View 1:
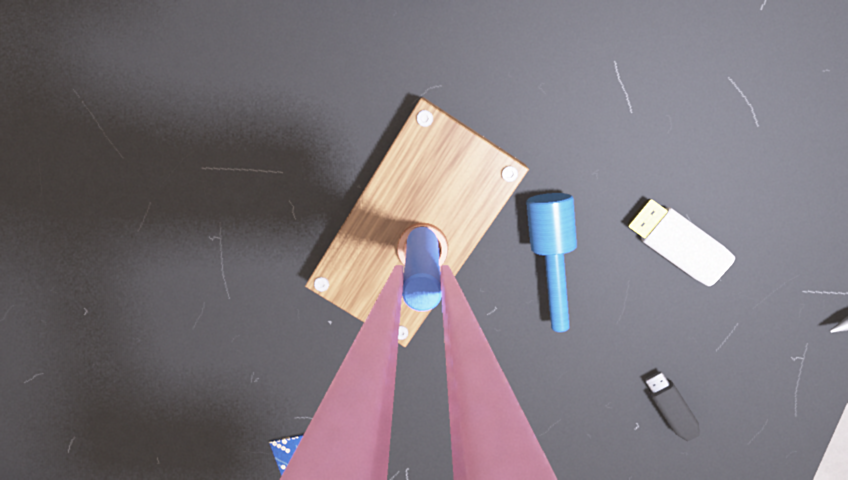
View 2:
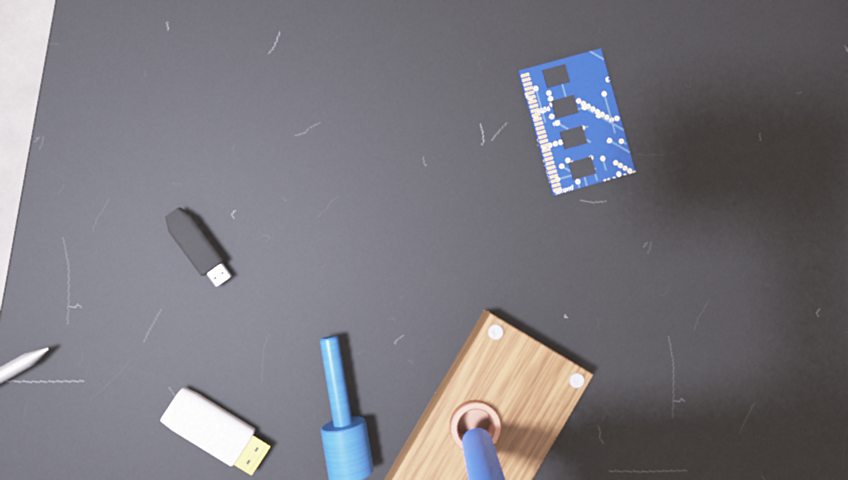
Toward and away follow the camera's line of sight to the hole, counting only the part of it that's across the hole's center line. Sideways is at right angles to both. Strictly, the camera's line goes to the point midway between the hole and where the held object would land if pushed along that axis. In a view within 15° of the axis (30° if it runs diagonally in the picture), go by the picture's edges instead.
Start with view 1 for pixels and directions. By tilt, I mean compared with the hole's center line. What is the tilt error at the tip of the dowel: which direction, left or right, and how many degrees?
Left, 4°

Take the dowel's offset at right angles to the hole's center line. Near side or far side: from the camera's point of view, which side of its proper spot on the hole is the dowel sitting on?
Near side

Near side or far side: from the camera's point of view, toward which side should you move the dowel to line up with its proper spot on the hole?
Far side
